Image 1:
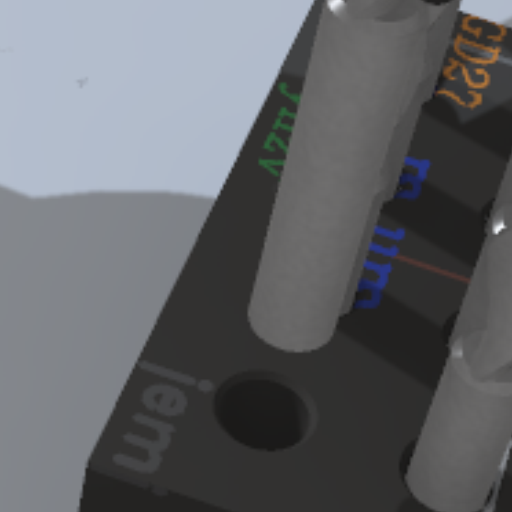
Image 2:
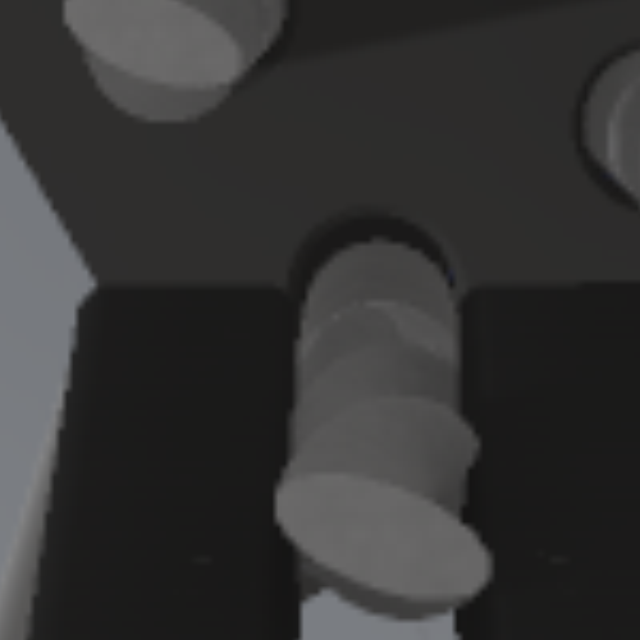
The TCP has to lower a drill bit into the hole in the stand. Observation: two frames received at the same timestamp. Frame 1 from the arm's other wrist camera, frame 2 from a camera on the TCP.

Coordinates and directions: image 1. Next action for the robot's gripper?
It's lined up and straight, so push it straight in.
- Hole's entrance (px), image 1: [265, 410]
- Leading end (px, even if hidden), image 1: [290, 324]
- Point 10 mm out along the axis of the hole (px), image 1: [289, 323]
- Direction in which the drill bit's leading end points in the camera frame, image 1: [-0.22, 0.70, 0.68]
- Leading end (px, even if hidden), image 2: [379, 314]
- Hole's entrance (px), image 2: [376, 294]
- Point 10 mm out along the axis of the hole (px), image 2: [376, 313]
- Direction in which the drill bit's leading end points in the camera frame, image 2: [-0.01, 0.01, 1.00]
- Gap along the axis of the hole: 10.1 mm
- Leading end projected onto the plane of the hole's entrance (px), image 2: [379, 295]
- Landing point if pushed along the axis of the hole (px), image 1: [266, 411]
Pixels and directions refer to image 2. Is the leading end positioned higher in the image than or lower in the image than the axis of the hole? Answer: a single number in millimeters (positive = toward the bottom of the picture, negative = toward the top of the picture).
0.1
